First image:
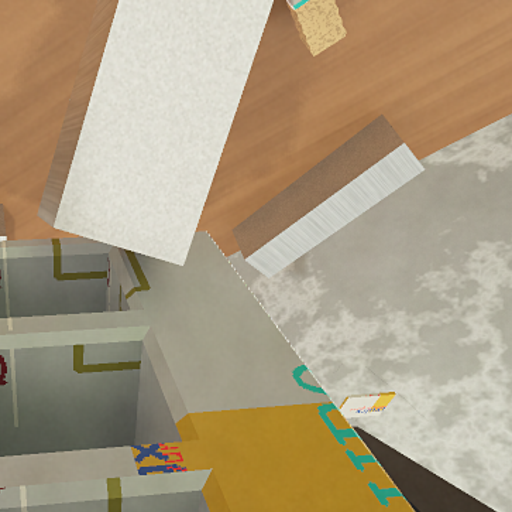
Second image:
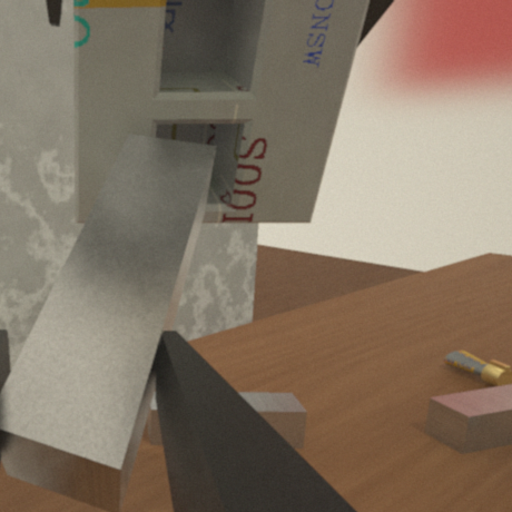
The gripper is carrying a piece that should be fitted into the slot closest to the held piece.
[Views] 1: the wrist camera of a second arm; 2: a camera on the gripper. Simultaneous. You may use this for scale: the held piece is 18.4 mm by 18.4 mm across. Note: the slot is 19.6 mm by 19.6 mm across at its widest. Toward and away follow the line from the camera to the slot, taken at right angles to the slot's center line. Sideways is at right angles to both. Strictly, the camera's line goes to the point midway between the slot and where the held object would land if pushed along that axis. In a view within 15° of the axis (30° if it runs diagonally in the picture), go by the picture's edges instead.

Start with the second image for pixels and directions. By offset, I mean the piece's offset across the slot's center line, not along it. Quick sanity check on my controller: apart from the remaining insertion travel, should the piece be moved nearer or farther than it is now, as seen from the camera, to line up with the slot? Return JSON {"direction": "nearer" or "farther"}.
{"direction": "farther"}
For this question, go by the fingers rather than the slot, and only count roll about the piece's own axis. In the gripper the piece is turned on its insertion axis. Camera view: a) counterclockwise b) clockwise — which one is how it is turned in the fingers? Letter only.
a
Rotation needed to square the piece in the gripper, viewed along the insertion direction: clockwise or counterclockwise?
Clockwise
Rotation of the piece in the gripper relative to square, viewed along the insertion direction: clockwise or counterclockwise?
Counterclockwise
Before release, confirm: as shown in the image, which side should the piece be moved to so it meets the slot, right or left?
Right
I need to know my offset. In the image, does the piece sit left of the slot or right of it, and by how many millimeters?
Left of it, 6.3 mm
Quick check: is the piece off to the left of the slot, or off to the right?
It's off to the left.
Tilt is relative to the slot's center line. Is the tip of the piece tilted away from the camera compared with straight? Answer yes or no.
no
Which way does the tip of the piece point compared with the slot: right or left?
Right
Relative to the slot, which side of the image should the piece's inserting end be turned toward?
Left
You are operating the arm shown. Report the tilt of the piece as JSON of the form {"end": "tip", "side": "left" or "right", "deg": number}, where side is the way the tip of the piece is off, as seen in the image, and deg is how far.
{"end": "tip", "side": "right", "deg": 25.1}
